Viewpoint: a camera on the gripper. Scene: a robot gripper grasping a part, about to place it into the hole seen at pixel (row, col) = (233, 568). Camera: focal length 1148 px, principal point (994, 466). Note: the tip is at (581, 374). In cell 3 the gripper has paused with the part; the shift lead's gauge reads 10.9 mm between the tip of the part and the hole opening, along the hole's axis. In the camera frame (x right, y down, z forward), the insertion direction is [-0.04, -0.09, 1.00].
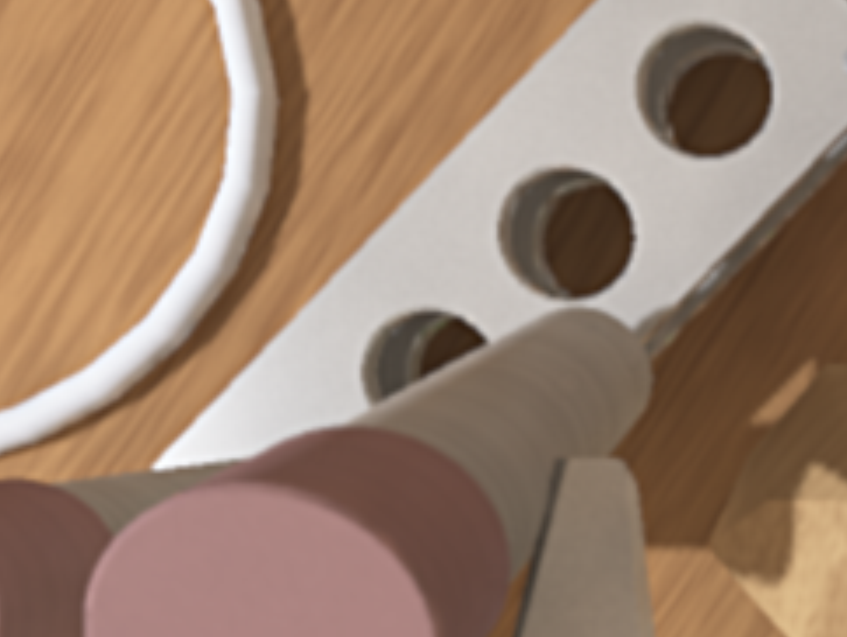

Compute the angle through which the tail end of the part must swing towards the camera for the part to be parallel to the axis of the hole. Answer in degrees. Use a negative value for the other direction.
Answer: -7
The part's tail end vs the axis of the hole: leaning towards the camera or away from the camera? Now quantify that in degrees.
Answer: Towards, 7°
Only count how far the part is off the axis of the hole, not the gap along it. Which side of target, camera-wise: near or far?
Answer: Near.
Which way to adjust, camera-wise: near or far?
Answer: Far.
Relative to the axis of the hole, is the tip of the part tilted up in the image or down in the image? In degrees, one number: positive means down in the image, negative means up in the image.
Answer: -9
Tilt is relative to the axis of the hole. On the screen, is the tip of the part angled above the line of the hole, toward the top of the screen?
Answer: Yes
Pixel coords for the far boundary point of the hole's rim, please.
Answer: (501, 222)
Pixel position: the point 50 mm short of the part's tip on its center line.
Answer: (486, 456)
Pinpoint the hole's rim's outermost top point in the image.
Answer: (577, 167)
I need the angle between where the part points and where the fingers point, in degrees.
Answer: 43°
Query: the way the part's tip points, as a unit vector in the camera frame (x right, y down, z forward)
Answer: [-0.13, -0.26, 0.96]
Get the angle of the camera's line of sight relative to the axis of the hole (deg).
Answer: 19°
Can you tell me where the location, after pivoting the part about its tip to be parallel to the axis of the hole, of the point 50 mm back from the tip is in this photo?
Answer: (439, 378)
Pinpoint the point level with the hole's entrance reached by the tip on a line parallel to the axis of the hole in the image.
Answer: (602, 374)
